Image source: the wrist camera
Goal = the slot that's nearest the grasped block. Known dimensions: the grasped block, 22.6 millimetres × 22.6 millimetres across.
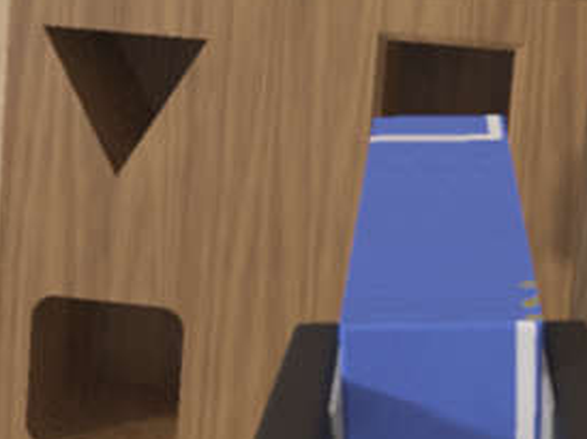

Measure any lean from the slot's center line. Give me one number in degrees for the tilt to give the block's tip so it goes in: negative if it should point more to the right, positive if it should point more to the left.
-4.1°

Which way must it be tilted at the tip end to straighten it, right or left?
right

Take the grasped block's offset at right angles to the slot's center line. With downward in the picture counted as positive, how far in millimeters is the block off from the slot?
+8.1 mm

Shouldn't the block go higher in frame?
Yes

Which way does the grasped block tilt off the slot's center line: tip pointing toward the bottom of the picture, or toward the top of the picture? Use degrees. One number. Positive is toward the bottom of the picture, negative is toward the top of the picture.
-10.8

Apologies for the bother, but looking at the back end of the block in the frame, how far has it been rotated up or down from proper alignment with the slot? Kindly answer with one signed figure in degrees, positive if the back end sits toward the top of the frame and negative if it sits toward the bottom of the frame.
-10.8°

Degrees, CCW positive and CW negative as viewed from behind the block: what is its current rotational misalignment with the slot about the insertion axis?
5.0°

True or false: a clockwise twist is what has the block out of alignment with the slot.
False
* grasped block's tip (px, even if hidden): x=439, y=175
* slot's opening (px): x=445, y=110
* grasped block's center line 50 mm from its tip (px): x=441, y=329
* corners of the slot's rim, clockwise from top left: x=385, y=40, x=516, y=51, x=505, y=181, x=375, y=168
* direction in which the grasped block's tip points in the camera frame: [0.00, -0.25, 0.97]

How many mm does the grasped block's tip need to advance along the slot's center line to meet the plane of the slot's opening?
Can't tell exactly when looking along the axis: probably 17 to 38 mm. A side view would help.
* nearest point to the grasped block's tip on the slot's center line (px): x=437, y=130
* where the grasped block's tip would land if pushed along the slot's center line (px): x=447, y=150
